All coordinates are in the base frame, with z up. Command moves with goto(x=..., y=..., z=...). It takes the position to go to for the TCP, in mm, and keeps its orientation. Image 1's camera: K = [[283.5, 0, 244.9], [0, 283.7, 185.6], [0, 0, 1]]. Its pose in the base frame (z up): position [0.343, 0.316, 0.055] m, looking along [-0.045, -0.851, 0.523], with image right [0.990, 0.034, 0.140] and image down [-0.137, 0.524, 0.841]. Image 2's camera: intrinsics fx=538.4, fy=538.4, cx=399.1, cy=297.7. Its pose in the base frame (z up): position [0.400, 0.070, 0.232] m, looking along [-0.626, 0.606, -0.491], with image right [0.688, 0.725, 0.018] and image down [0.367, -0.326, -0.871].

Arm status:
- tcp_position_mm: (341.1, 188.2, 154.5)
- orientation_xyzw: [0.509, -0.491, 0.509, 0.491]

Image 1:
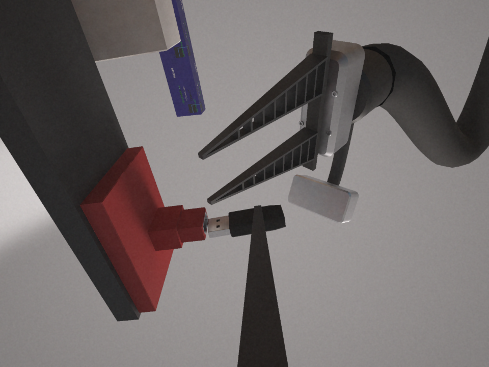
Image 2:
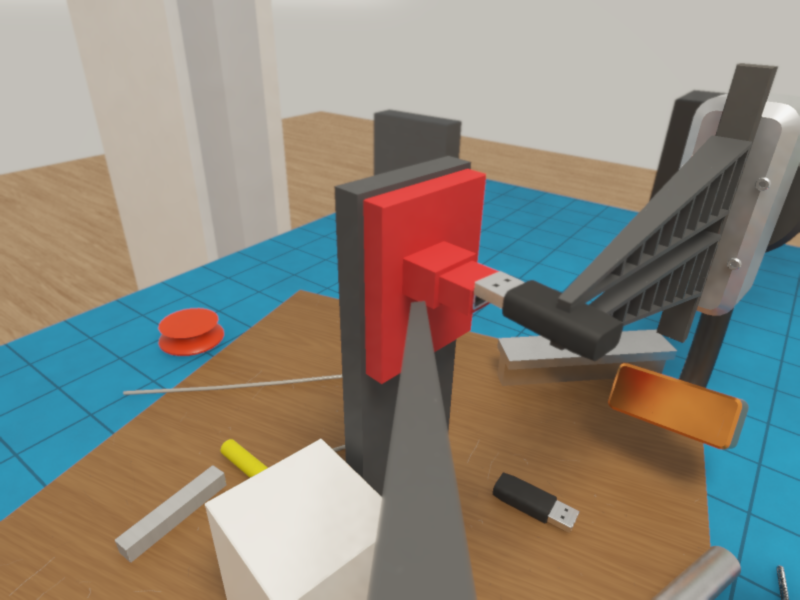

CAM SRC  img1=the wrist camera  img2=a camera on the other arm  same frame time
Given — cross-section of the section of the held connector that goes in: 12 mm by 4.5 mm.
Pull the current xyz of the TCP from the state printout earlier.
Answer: (341.1, 188.2, 154.5)
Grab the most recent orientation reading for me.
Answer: [0.509, -0.491, 0.509, 0.491]
